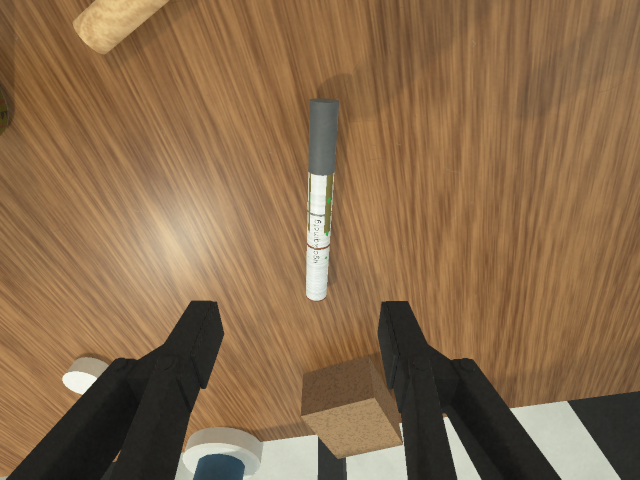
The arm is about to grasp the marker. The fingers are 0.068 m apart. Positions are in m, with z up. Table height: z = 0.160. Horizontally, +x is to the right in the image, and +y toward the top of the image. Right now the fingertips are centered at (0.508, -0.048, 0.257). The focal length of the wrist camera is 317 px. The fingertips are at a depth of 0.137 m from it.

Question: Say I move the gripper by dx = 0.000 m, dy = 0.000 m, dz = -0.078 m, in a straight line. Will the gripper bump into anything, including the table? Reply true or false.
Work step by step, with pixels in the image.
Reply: Path of the gripper's tip: (300, 317) to (307, 228)
Height above the table: 0.097 m to 0.019 m
Nothing is in the way.
Answer: false

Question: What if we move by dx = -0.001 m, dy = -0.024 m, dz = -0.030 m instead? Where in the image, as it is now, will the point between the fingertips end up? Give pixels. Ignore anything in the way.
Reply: (302, 308)
